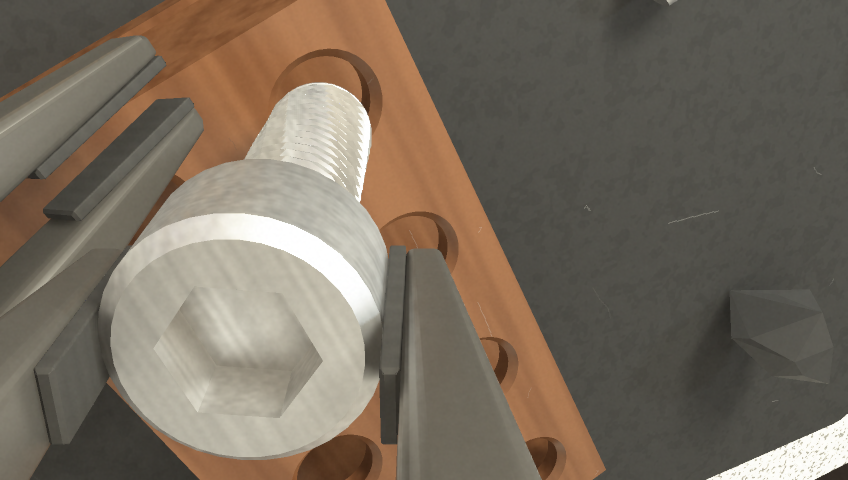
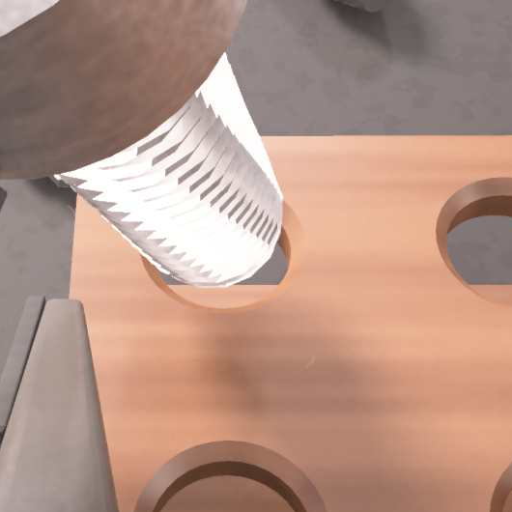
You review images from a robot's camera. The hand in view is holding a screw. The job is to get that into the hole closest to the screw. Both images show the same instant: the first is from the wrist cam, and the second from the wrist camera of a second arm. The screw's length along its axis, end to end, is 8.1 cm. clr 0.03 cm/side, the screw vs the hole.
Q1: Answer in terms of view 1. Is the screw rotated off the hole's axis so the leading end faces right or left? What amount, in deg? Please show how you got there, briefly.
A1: Leading end at [321, 130]
50 mm back along its center line: [282, 235]
If it were straight, that would be at [428, 240]
The difference has a component of 136.4 px left
At about 6.72 px/mm, that's 136.4 / 6.72 = 20.3 mm
Its rear end leans asin(20.3 / 50) = 24° that way, so its leading end points right
Answer: 24° right
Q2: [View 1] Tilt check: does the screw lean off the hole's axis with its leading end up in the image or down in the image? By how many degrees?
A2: 4° down
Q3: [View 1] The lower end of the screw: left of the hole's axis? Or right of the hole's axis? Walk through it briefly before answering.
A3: Leading end at [321, 130], hole at [326, 108]
Gap along the axis ≈ 11.5 mm
Pushed straight in, it lands at [304, 112]
Its miss has a component of 22.9 px left
Scale that way ≈ 4.73 px/mm
Offset = 22.9 / 4.73 = 4.8 mm
Answer: left
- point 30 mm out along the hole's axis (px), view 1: [380, 159]
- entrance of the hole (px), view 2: [222, 242]
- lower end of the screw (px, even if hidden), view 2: [212, 218]
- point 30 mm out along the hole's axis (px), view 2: [231, 96]
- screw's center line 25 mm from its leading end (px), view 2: [167, 154]
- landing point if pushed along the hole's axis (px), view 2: [210, 266]
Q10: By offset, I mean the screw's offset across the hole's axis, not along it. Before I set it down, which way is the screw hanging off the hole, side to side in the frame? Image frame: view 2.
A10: Left
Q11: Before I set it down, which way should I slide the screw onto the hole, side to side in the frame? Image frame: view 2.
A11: Right
